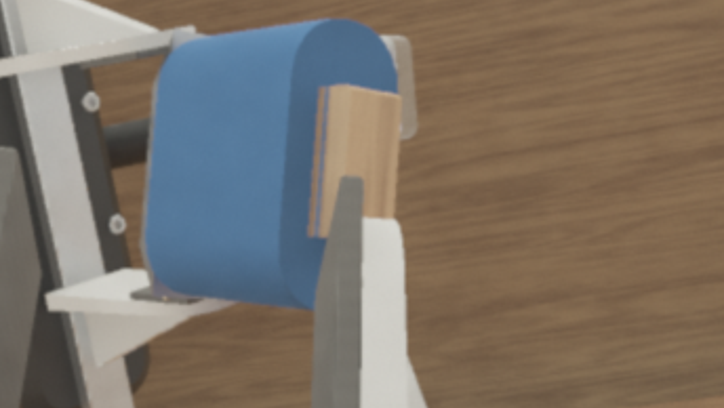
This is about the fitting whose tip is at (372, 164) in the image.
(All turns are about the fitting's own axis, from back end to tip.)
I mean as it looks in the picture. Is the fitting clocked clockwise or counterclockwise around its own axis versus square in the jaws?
Clockwise
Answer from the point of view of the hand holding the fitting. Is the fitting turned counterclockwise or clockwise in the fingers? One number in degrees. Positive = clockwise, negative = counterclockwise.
-19
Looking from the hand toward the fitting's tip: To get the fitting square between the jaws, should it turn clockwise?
Yes
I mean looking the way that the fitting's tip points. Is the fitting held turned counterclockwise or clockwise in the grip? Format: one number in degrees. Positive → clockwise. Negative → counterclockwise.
-19
